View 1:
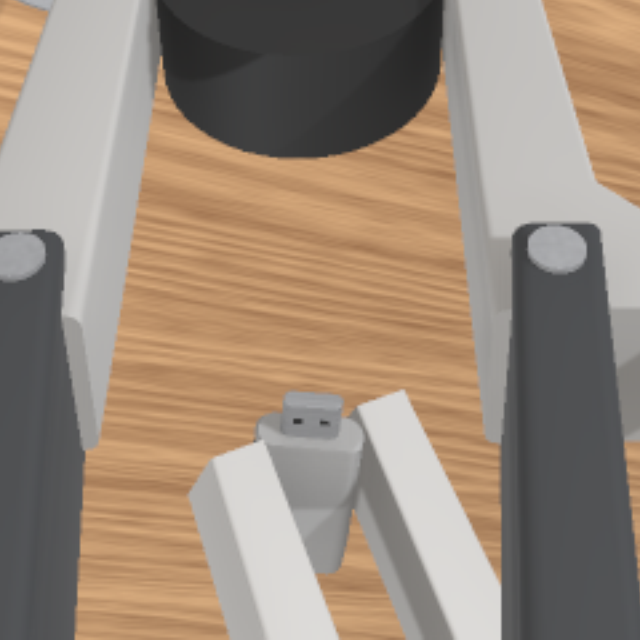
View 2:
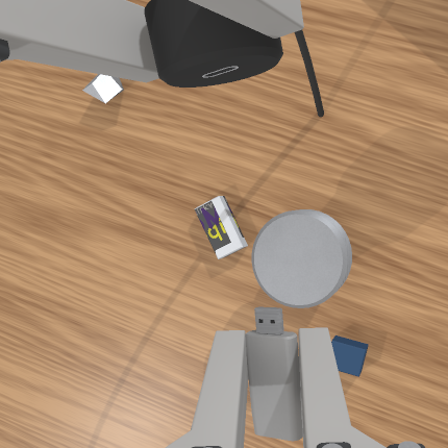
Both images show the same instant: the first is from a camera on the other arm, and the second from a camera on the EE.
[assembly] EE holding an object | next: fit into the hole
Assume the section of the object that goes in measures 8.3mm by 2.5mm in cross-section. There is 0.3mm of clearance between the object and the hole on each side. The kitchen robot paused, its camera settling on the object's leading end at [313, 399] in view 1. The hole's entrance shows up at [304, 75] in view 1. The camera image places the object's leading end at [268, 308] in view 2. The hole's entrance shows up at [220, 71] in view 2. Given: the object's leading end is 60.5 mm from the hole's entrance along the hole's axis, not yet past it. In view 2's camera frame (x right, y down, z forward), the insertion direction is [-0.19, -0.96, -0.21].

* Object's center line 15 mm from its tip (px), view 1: [305, 466]
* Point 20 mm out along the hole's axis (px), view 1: [307, 197]
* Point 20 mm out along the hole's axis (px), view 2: [236, 154]
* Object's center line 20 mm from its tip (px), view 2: [274, 378]
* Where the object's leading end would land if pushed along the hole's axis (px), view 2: [220, 71]
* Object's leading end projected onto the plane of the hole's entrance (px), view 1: [304, 76]
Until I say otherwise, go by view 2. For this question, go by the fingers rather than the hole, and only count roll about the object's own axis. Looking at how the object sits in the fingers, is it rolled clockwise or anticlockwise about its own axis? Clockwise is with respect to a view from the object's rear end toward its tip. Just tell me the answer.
Anticlockwise
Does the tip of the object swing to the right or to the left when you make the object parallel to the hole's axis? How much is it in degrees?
Left, 6 degrees
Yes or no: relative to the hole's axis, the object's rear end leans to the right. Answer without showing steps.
No
